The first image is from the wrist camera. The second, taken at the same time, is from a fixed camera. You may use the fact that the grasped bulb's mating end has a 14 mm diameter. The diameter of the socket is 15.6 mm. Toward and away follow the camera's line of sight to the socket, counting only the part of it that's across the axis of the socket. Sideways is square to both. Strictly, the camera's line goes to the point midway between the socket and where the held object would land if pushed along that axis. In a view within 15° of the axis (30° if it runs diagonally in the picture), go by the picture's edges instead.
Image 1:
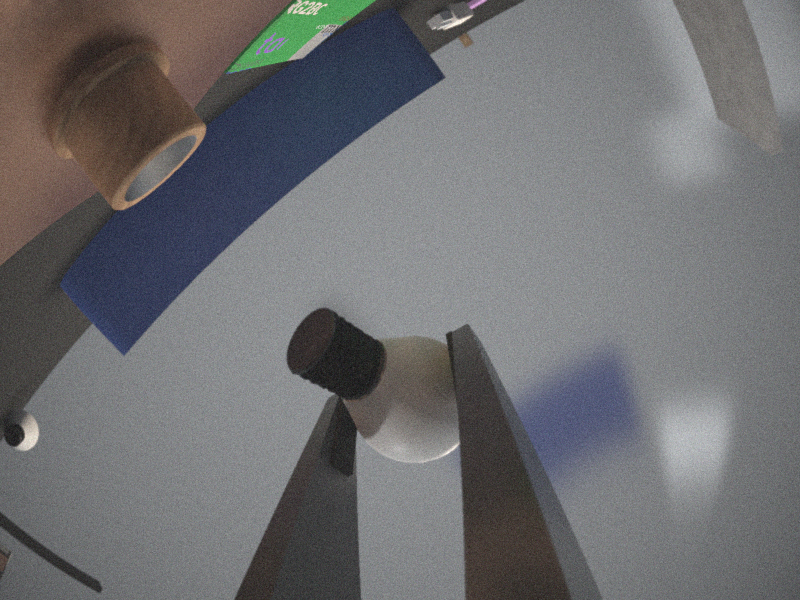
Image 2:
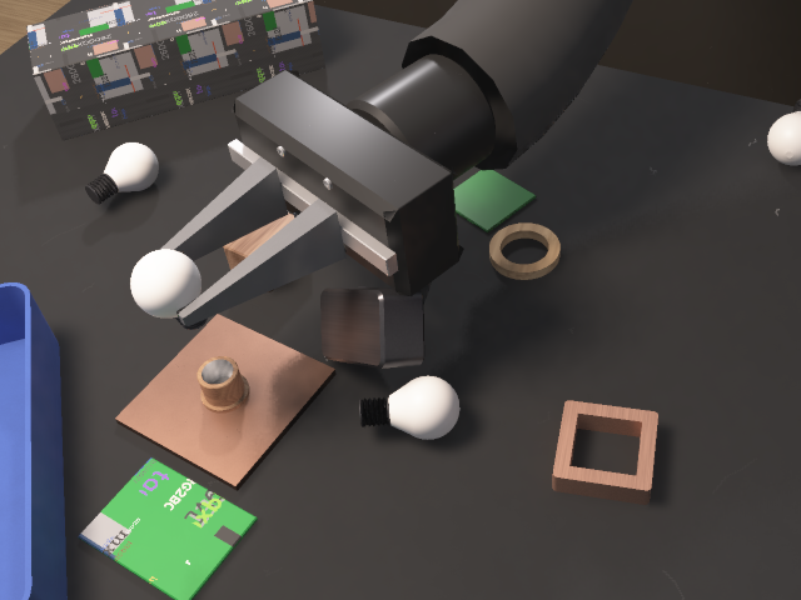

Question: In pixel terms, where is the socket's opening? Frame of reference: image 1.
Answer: (160, 168)
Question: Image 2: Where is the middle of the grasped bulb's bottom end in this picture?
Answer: (194, 317)
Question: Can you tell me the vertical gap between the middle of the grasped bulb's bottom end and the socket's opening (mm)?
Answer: 39.4 mm
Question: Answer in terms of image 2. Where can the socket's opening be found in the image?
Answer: (217, 371)
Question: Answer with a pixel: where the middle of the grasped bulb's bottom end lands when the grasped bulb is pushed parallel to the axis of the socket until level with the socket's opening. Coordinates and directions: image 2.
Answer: (215, 371)
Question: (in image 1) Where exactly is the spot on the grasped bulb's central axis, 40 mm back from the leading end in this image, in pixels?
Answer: (435, 410)
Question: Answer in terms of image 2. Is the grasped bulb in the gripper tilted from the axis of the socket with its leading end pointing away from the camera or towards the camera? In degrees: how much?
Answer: away, 10°
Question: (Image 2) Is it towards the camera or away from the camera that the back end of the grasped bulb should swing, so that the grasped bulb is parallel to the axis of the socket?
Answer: away
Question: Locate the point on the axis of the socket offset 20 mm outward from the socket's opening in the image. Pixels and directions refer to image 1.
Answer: (236, 257)
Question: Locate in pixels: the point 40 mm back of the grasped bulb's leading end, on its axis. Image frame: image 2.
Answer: (157, 274)
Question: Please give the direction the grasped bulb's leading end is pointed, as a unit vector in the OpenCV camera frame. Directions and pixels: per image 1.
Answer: [-0.64, -0.51, -0.58]
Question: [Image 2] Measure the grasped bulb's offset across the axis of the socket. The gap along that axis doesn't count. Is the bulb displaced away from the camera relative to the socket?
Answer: Yes
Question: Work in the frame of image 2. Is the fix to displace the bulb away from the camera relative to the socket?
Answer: No
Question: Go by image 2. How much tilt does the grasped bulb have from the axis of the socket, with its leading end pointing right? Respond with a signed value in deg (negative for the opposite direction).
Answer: 11
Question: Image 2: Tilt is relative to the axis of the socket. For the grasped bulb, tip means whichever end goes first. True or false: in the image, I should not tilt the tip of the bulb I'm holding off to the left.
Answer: False
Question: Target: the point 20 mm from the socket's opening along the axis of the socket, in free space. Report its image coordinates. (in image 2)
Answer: (207, 345)
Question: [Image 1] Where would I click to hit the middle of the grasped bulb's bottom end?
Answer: (307, 338)
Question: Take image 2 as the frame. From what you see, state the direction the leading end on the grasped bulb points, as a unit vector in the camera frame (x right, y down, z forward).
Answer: [0.20, 0.47, 0.86]
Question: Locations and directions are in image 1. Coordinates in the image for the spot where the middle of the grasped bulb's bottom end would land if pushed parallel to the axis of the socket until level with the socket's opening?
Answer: (158, 172)
